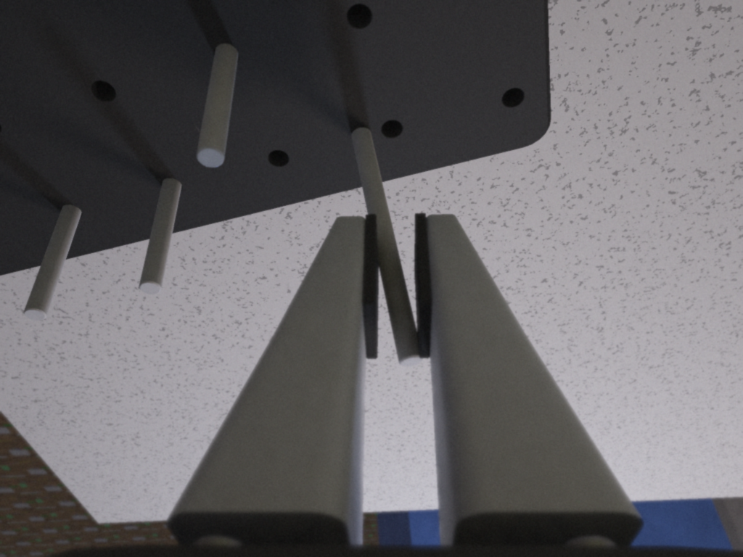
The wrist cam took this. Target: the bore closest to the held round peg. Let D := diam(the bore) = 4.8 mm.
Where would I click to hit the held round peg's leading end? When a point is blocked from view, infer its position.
(361, 133)

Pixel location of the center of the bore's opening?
(391, 129)

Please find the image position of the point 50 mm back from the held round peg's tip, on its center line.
(404, 331)

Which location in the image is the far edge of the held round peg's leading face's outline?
(361, 140)

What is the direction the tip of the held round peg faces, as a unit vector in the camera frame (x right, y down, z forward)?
[-0.17, -0.85, 0.50]

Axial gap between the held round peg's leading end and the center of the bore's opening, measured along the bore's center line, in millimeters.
0 mm

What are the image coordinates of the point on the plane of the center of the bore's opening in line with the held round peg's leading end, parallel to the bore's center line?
(360, 132)

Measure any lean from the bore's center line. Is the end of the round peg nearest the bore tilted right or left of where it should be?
left

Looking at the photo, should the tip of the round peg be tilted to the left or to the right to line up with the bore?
To the right.

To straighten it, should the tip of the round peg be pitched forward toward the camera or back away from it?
The tip should be pitched back away from the camera.

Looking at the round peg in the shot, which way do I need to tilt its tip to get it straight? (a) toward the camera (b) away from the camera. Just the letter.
b

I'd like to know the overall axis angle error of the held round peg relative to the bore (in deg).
10 degrees
